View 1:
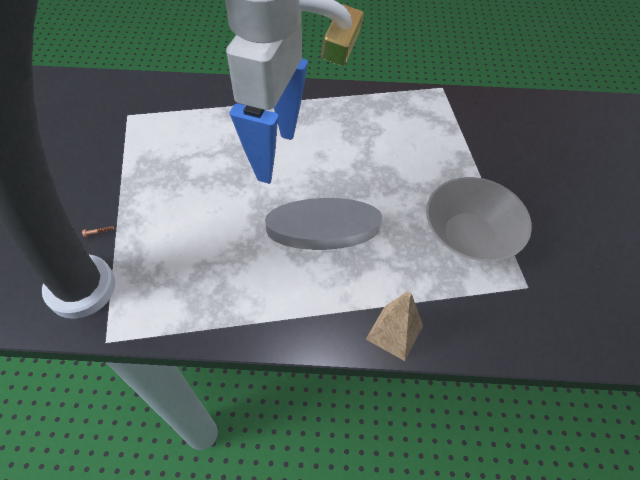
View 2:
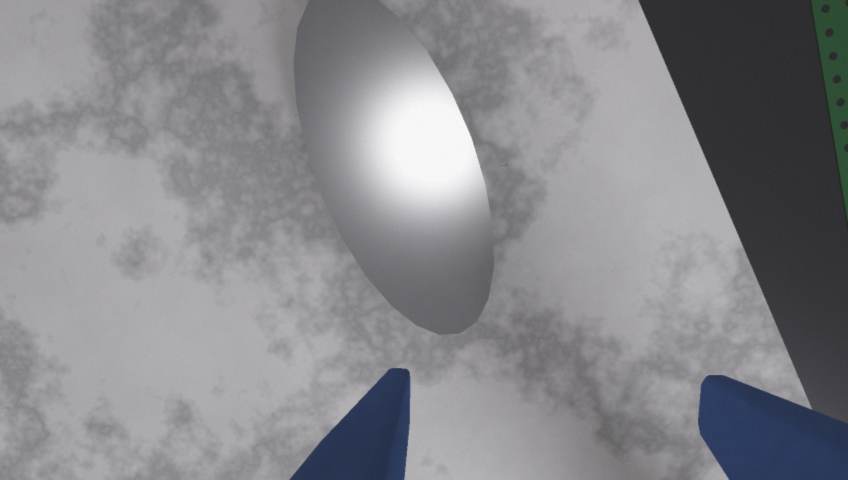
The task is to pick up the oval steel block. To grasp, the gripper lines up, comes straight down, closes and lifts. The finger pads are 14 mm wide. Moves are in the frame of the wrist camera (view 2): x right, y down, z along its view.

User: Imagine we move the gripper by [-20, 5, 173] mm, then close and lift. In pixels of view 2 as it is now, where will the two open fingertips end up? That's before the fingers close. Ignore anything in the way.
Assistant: [377, 323] and [511, 326]

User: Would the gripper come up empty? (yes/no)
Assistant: yes

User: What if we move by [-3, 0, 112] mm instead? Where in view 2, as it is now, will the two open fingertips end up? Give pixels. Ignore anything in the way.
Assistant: [408, 330] and [573, 333]

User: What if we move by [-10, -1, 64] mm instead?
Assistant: [385, 348] and [587, 352]

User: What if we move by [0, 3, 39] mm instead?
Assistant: [413, 374] and [642, 379]

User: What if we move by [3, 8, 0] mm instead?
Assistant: [422, 430] and [711, 437]
